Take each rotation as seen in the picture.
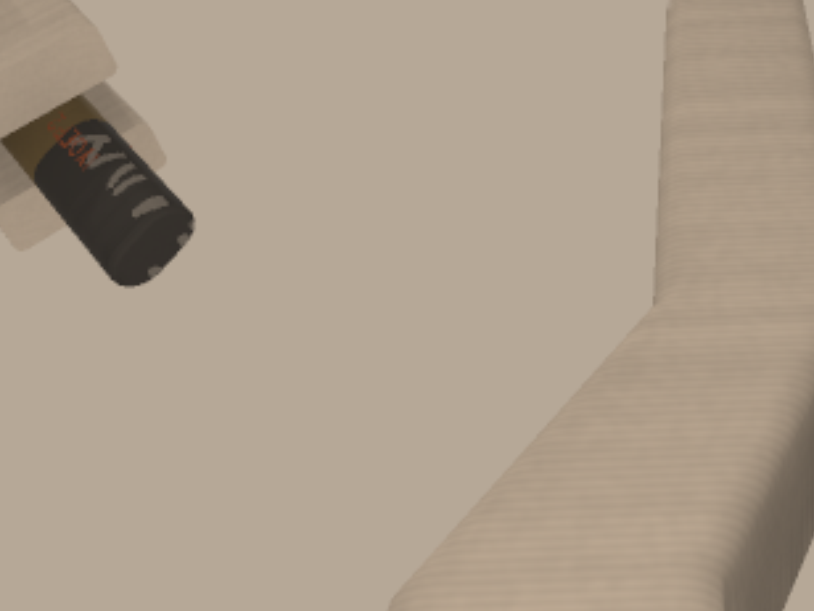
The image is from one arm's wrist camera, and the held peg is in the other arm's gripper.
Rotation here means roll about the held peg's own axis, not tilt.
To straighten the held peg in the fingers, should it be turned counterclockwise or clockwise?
clockwise
